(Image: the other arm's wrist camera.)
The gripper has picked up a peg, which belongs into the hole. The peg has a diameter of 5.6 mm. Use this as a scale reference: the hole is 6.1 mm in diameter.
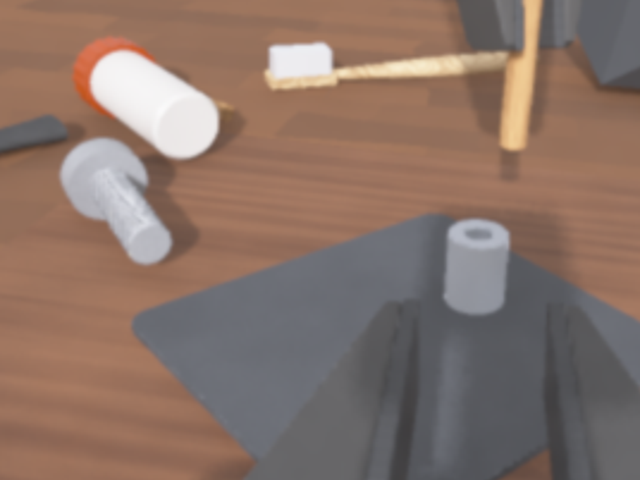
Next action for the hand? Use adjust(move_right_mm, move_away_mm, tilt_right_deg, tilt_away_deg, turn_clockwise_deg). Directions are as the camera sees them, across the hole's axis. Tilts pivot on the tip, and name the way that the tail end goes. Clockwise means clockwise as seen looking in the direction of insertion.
adjust(-5.7, 2.9, -1, 7, 0)
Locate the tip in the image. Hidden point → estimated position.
(512, 142)
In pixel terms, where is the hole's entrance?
(478, 232)
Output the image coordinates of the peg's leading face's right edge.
(526, 144)
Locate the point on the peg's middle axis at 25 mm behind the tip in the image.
(524, 29)
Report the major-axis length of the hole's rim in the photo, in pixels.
27 px
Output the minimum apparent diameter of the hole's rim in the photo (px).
13 px
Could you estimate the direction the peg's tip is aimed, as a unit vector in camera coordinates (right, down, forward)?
[-0.07, 0.86, 0.51]
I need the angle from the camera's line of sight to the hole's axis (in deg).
63°
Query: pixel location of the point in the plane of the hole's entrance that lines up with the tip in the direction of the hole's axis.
(504, 241)
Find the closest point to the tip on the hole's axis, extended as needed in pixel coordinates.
(485, 135)
